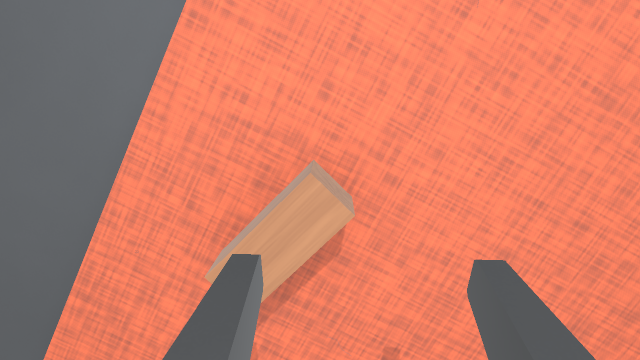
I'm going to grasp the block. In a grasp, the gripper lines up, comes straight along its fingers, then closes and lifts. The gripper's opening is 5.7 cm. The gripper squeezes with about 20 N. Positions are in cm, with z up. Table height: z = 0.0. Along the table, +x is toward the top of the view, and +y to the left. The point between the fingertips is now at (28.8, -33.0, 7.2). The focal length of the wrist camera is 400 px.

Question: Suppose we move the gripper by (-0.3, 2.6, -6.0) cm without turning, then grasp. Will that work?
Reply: Yes.

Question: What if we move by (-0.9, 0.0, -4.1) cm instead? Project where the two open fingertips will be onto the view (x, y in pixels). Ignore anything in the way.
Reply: (281, 242) and (432, 245)

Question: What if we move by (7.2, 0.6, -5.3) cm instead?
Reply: (264, 18) and (423, 20)
